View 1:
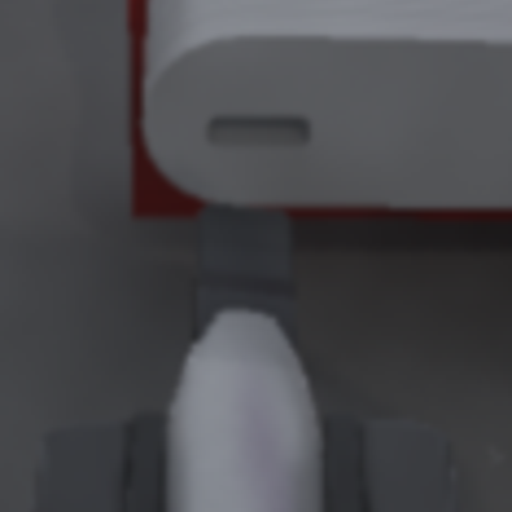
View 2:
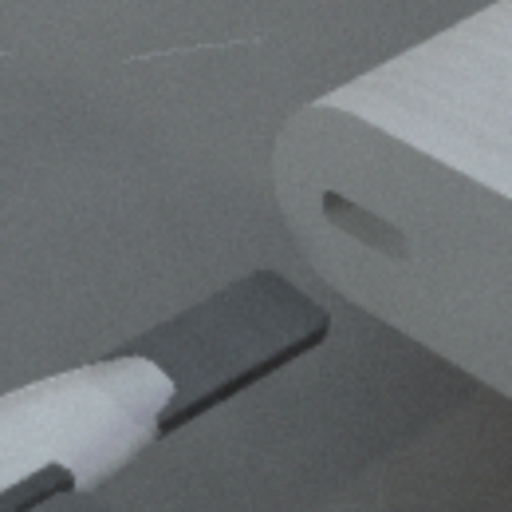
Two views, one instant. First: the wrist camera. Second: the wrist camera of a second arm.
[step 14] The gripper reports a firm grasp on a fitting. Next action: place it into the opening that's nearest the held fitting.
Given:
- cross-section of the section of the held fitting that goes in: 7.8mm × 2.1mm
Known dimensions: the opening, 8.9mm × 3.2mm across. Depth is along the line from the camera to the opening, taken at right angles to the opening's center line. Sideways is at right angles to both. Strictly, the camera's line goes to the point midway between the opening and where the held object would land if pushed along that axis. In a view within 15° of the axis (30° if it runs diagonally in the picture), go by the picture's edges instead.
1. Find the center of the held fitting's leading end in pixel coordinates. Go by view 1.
(245, 214)
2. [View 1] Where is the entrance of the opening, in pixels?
(259, 132)
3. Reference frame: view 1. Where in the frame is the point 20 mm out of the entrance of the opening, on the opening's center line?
(270, 278)
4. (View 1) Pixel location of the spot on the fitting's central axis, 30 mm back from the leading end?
(245, 477)
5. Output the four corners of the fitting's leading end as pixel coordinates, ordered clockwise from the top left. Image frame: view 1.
(208, 201), (284, 211), (281, 227), (205, 217)
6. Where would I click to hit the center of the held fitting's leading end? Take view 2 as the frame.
(300, 299)
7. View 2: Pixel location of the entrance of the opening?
(365, 227)
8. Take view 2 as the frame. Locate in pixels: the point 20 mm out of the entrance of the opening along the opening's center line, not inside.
(173, 342)
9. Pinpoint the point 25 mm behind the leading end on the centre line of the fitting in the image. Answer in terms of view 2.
(41, 448)
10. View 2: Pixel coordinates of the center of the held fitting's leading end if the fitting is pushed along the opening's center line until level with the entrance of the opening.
(351, 268)
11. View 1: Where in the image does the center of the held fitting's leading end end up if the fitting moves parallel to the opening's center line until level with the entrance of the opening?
(242, 176)
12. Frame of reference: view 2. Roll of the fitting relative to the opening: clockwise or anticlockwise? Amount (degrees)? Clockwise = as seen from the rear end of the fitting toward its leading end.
Clockwise, 7°
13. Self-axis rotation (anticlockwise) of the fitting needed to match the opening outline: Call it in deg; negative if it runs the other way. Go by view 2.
+7
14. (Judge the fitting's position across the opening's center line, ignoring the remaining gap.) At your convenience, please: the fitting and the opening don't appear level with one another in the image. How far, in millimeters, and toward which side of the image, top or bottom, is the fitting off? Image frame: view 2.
Toward the bottom, 2.2 mm
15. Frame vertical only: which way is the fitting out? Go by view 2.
Toward the bottom
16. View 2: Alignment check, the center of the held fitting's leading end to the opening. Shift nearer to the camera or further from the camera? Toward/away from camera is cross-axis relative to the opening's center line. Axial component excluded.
Nearer
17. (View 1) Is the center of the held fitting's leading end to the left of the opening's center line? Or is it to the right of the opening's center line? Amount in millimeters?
Left, 1.7 mm
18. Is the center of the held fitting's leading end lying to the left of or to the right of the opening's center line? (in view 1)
Left
